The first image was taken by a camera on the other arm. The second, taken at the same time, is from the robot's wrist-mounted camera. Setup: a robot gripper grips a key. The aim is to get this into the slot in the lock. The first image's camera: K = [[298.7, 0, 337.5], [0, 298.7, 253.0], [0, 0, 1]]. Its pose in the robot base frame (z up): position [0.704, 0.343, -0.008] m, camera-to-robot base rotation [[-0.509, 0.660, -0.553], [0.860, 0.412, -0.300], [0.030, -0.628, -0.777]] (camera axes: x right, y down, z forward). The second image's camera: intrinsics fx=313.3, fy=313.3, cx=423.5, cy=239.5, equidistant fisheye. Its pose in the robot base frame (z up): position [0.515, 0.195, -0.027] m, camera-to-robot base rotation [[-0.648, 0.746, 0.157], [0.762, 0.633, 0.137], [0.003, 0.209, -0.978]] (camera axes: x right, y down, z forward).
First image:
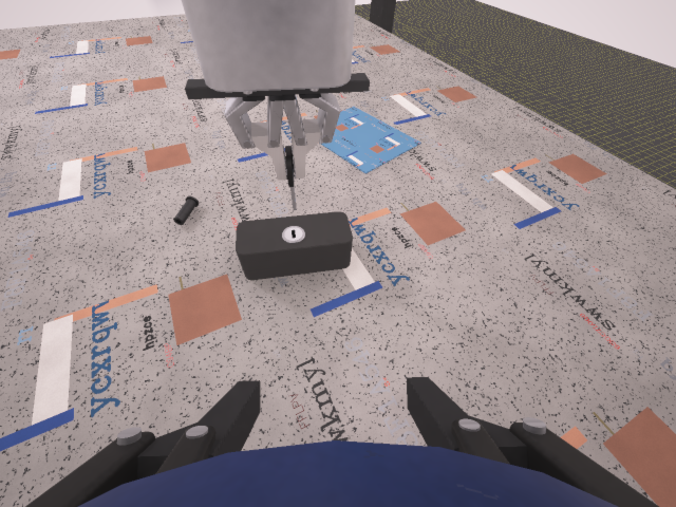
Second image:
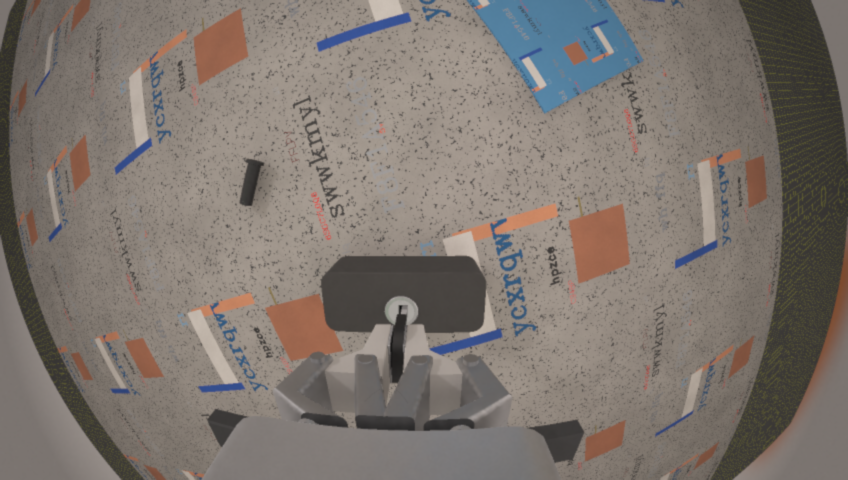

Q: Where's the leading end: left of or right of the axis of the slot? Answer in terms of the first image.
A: Right

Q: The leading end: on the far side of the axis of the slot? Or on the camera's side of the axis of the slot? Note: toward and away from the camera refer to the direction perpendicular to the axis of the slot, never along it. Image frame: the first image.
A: Far side

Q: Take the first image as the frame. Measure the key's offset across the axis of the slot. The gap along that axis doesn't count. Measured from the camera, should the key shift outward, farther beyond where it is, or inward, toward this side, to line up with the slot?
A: Inward
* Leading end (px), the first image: [294, 208]
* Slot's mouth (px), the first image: [293, 233]
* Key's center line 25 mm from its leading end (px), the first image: [291, 182]
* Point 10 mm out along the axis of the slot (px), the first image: [292, 225]
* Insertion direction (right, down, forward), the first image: [-0.03, 0.63, 0.78]
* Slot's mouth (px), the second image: [401, 312]
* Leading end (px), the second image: [405, 307]
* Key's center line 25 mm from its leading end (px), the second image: [401, 331]
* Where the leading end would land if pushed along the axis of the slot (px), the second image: [406, 294]
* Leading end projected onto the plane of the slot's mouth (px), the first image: [296, 224]
